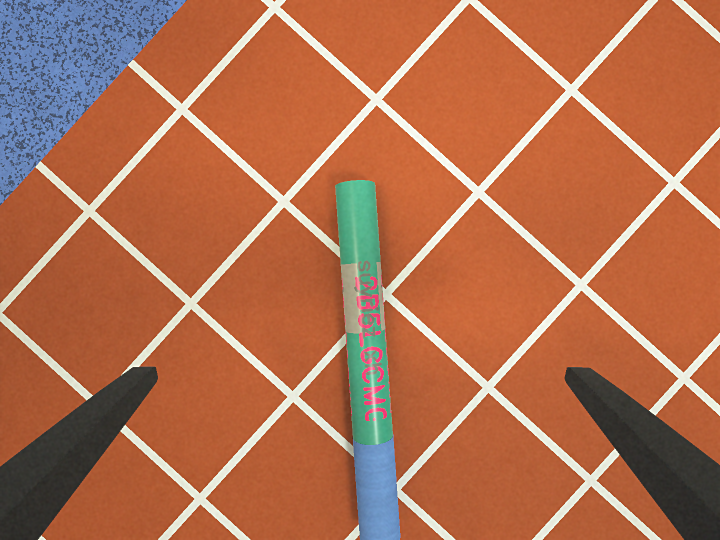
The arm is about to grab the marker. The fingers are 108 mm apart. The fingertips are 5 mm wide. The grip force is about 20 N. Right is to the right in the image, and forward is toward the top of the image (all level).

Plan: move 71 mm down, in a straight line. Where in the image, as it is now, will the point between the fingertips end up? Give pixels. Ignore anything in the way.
[361, 330]

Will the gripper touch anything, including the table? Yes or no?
Yes

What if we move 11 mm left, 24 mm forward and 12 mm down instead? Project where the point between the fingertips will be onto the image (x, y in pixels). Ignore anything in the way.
[322, 282]

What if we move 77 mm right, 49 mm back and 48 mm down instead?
[558, 464]

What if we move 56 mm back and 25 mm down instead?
[361, 522]
